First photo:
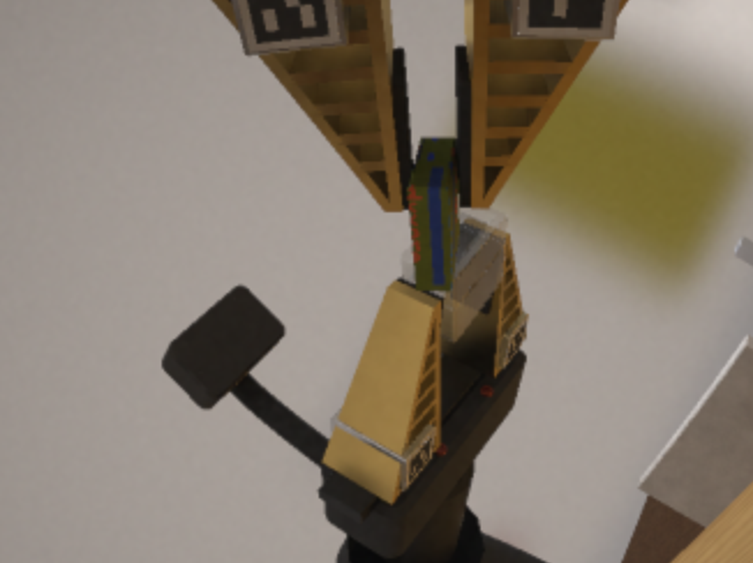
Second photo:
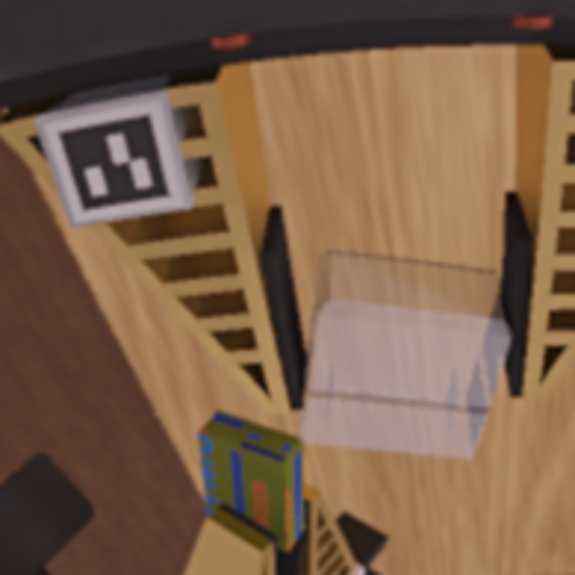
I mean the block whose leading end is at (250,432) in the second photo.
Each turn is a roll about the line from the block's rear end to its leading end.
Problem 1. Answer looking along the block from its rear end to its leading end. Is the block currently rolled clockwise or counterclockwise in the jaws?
clockwise
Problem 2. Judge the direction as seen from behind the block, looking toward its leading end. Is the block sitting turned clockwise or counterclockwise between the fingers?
clockwise
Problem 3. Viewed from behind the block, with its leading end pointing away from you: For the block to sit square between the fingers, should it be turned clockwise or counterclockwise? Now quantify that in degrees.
7° counterclockwise
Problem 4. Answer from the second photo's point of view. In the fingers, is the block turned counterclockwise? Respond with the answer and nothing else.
yes
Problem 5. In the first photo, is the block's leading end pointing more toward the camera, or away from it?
away
